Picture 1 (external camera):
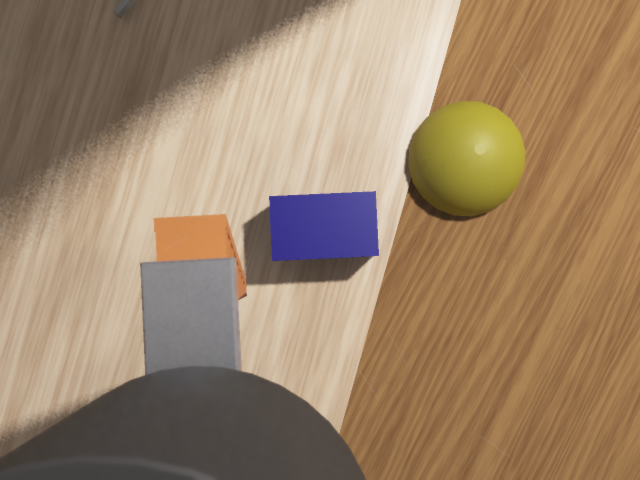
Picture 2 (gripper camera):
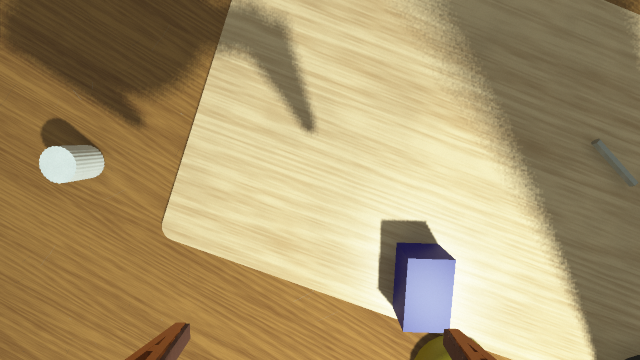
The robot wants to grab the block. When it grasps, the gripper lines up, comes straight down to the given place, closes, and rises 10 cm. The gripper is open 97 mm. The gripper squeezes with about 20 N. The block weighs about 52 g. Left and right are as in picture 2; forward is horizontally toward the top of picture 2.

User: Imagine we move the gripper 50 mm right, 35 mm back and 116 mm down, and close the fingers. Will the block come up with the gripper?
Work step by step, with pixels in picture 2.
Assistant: Open fingertips: [320, 282] and [448, 284]
Their height above the table: 10 mm
Way in: clear.
The fingers overlap it by 23 mm from their tips.
Width at the pads: 32 mm
Once gripped, the pads press on it head-on.
Weight: about 52 g
Center of mass: [421, 285], 2 mm horizontally from the middle of where it's gripped
The pads can hold that.
Answer: Yes

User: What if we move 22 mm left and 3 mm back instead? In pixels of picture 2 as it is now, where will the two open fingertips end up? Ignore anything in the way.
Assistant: [135, 337] and [386, 342]

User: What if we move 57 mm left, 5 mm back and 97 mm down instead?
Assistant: [165, 252] and [306, 255]

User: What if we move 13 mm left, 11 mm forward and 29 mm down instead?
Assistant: [186, 272] and [392, 276]

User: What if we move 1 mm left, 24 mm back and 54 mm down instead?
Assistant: [230, 312] and [403, 316]

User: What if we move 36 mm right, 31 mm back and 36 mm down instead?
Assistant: [293, 344] and [484, 349]

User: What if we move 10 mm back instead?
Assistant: [191, 353] and [441, 359]
